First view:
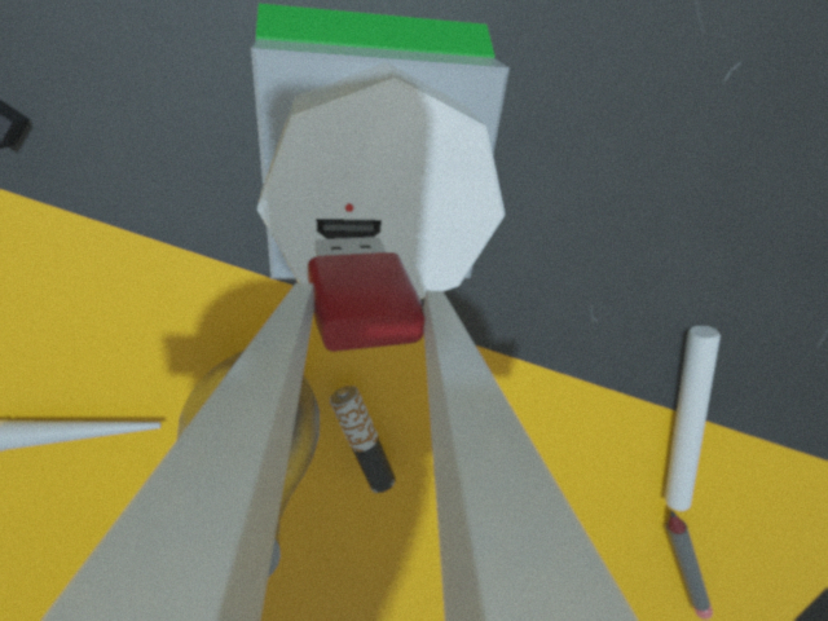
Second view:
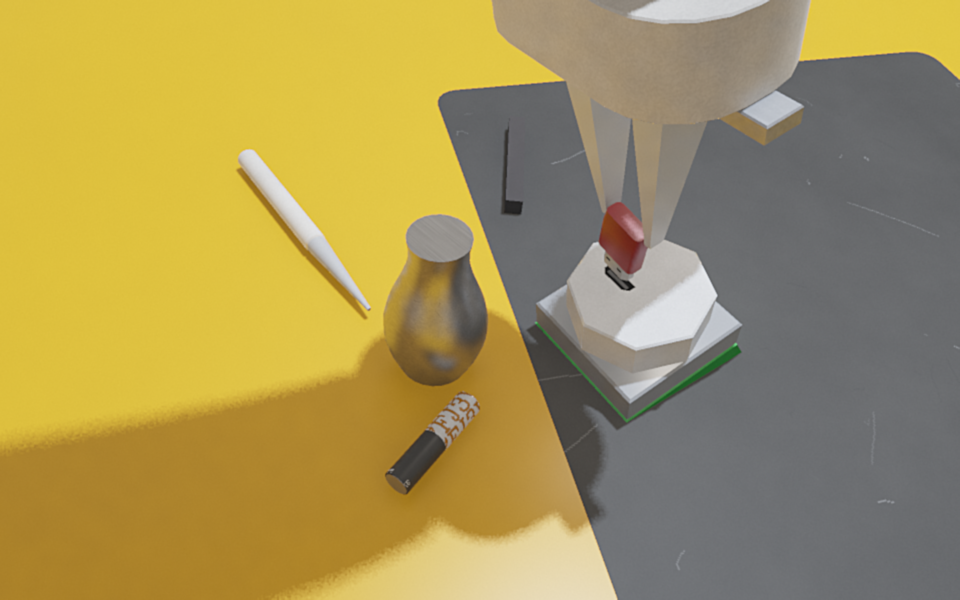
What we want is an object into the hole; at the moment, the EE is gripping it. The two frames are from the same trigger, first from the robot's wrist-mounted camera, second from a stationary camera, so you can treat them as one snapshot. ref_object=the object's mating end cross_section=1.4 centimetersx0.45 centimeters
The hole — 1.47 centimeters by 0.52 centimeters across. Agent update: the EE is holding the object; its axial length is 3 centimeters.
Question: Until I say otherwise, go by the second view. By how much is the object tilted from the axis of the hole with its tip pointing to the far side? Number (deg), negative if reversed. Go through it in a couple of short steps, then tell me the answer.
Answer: If it were straight, the object would be seen about 38° from end-on
It's seen about 33° from end-on
Its back end leans 38 - 33 = 5° to the near side, so its tip points to the far side
So: 5
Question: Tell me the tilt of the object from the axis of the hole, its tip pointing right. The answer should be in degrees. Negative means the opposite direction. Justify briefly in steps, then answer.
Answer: Tip at (616, 267)
30 mm back along its center line: (628, 221)
If it were straight, that would be at (622, 214)
The difference has a component of 7.0 px right
At about 2.91 px/mm, that's 7.0 / 2.91 = 2.4 mm
Its back end leans asin(2.4 / 30) = 5° that way, so its tip points left
So: -5
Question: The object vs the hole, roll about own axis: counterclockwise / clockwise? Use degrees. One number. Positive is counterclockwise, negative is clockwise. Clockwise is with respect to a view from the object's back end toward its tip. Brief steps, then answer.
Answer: Across its tip, its midline runs from (604, 255) to (628, 280)
Matched to the hole, that would run from (604, 255) to (628, 280)
So it's rolled about 0°
So: 0
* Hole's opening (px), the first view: (349, 229)
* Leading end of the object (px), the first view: (347, 247)
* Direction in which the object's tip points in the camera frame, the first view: [-0.26, -0.58, 0.77]
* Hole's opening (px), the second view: (618, 278)
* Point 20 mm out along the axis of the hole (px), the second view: (621, 245)
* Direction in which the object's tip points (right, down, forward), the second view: [0.01, 0.50, 0.87]
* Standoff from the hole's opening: 6.8 mm
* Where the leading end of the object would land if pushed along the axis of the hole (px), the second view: (615, 278)
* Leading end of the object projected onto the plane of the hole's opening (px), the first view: (346, 232)
